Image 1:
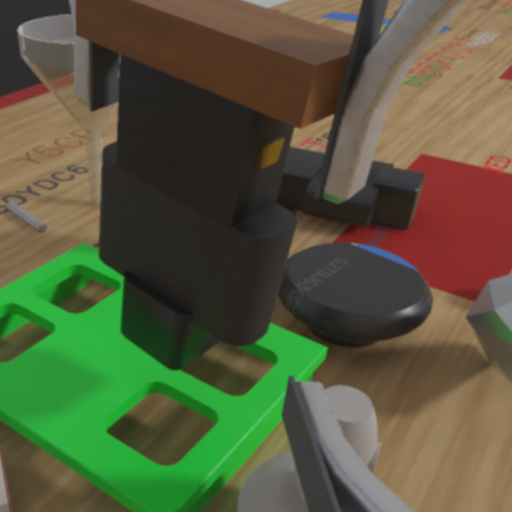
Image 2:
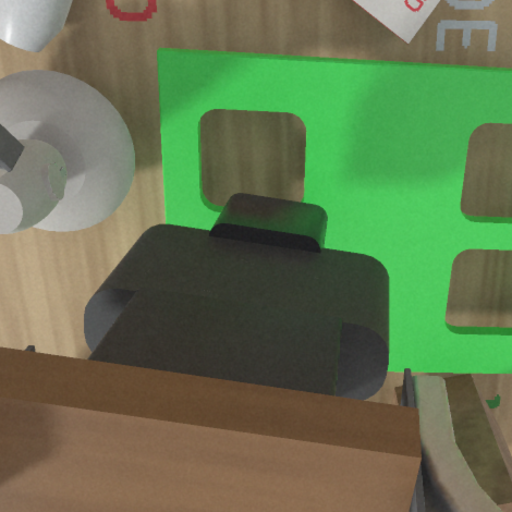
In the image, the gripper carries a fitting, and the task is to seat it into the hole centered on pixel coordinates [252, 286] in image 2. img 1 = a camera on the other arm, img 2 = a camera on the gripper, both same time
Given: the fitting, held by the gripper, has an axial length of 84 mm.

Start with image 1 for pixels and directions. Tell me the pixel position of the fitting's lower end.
(172, 335)
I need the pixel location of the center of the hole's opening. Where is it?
(226, 360)
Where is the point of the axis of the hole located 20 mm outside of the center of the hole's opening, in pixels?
(231, 308)
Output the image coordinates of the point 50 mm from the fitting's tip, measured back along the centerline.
(195, 171)
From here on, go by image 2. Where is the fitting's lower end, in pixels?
(274, 243)
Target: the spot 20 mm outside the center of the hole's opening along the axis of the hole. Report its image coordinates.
(247, 322)
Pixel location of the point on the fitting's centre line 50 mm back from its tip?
(233, 356)
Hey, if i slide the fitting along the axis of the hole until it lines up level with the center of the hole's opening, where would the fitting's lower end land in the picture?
(276, 213)
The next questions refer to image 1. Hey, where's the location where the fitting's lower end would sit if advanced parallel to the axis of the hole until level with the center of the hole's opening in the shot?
(171, 387)
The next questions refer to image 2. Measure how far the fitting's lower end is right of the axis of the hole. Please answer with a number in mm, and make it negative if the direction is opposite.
4
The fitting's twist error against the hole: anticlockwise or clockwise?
The twist error is clockwise.
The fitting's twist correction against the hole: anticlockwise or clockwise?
The twist correction is anticlockwise.
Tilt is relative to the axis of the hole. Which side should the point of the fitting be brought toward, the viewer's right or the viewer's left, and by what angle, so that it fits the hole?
The viewer's left, 6°
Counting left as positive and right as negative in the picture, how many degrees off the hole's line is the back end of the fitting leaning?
6°
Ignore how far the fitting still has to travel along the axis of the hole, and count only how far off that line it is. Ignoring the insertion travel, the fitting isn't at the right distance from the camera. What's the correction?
Move it farther from the camera.
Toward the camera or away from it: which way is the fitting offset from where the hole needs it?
Toward
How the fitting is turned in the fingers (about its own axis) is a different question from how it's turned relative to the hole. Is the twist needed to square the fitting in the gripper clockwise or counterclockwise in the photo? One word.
counterclockwise
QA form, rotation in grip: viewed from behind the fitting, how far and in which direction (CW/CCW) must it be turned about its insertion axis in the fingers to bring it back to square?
5° CCW
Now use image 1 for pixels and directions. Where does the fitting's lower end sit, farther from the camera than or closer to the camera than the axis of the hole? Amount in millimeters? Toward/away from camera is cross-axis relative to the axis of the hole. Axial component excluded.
Closer, 14 mm
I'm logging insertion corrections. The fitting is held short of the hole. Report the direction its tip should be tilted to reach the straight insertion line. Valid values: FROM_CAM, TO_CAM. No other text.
TO_CAM
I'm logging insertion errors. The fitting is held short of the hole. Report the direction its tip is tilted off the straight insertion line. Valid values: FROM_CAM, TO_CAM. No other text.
FROM_CAM
